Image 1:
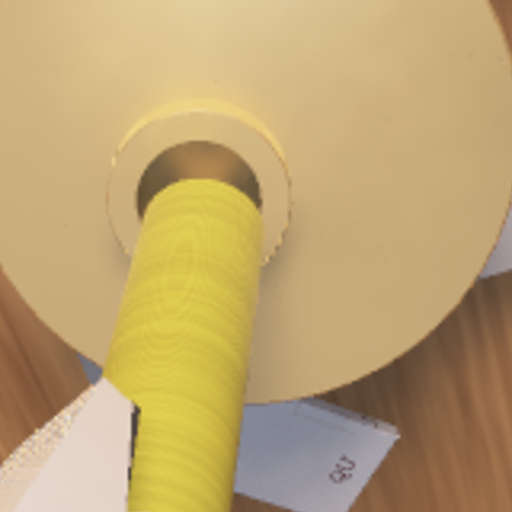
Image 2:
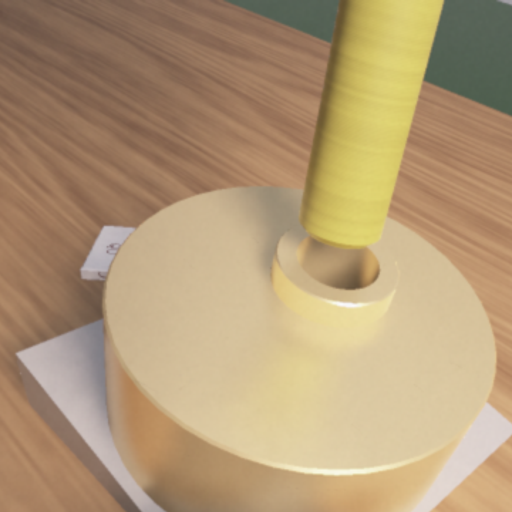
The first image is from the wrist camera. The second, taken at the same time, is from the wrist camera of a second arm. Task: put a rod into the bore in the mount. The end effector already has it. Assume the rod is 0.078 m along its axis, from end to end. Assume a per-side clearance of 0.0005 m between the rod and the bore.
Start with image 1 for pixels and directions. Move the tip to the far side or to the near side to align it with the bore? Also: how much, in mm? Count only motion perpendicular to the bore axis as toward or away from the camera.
Near side, 1.7 mm
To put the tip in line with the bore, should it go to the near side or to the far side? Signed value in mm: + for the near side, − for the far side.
+1.7
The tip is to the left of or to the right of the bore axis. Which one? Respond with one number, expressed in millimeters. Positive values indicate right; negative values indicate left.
+1.2
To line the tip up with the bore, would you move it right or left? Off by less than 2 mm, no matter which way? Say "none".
none
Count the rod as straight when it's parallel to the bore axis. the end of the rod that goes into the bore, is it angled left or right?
right
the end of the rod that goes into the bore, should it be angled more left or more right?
left
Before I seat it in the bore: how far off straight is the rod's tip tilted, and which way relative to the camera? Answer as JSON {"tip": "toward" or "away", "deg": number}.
{"tip": "toward", "deg": 13}
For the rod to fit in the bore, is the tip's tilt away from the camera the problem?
No
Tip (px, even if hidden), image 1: [204, 226]
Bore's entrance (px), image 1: [199, 202]
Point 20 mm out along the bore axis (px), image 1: [195, 243]
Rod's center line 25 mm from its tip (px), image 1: [187, 316]
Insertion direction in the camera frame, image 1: [0.00, -0.45, 0.89]
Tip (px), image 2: [338, 233]
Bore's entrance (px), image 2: [339, 260]
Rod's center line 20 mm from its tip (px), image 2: [357, 151]
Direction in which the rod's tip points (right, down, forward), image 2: [-0.23, 0.82, 0.52]
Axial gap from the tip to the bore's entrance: 6.9 mm
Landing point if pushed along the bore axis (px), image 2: [331, 255]
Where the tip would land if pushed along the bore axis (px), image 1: [205, 212]
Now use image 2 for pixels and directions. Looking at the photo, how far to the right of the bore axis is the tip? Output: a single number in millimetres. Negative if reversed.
-2.0
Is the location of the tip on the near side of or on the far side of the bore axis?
Far side
